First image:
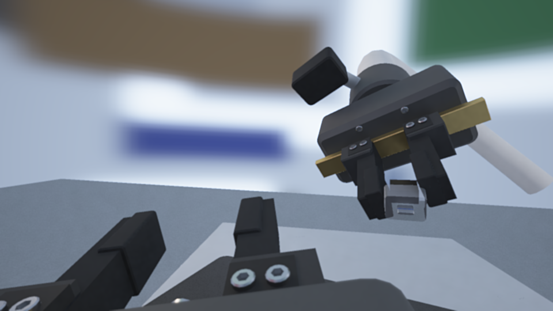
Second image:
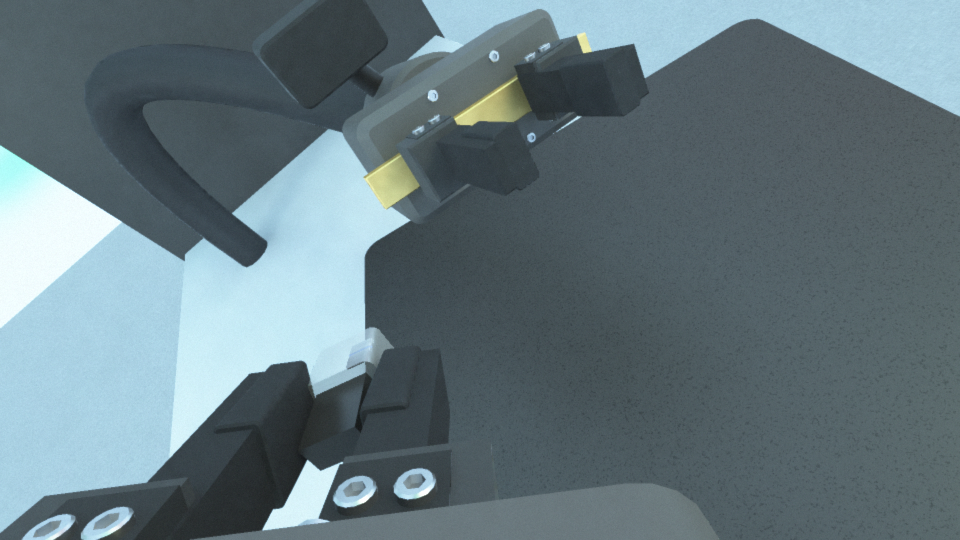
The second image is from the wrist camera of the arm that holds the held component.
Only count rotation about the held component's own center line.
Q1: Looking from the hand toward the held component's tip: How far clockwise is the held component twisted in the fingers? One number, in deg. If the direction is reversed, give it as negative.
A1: -21
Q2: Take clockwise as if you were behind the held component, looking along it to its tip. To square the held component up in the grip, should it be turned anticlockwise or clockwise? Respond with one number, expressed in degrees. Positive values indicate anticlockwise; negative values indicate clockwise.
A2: -21
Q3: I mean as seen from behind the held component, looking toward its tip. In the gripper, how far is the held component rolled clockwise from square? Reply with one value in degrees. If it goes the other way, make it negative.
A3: -21
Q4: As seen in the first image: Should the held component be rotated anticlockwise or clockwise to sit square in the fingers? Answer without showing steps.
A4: Anticlockwise
